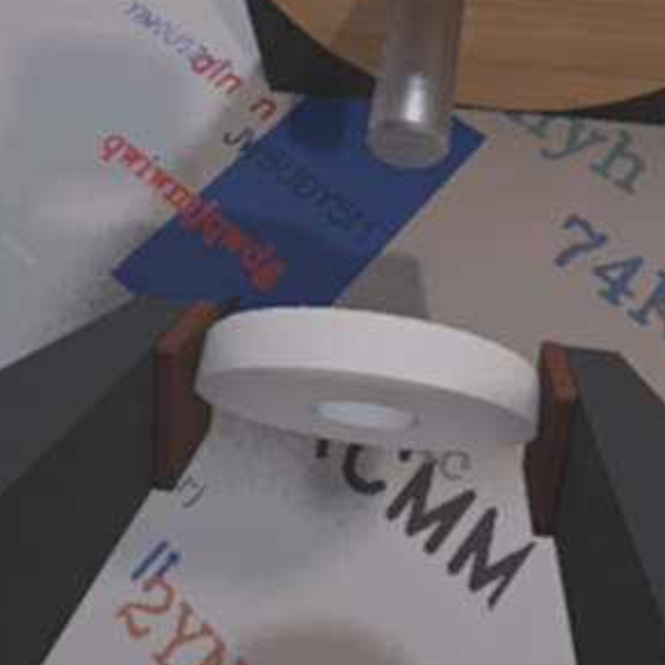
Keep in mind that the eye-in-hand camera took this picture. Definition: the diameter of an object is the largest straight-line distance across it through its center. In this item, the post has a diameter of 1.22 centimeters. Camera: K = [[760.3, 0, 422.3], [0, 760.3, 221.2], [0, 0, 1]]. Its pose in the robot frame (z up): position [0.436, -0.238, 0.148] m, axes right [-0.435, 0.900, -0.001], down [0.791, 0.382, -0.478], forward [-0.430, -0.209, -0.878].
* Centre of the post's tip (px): (406, 149)
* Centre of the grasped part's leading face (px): (373, 365)
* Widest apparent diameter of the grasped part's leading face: 333 px
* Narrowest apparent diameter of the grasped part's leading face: 89 px
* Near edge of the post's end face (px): (409, 128)
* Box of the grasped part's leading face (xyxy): [208, 307, 539, 406]
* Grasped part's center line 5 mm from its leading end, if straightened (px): (367, 405)
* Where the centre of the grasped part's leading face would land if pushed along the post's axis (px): (406, 137)
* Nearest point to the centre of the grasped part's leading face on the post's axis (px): (374, 373)
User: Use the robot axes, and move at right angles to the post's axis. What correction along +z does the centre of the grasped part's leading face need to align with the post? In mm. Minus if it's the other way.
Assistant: -3.0
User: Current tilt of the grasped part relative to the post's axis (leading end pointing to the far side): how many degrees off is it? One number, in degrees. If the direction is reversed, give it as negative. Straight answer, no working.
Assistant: -2
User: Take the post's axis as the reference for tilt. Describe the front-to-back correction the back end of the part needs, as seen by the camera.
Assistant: Leaning toward the camera
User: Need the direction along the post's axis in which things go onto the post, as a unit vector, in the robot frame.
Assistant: [-0.94, -0.33, 0.00]
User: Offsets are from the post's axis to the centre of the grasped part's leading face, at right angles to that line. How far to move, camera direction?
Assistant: 3.0 mm away from the camera.
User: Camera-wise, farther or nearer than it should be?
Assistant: Nearer
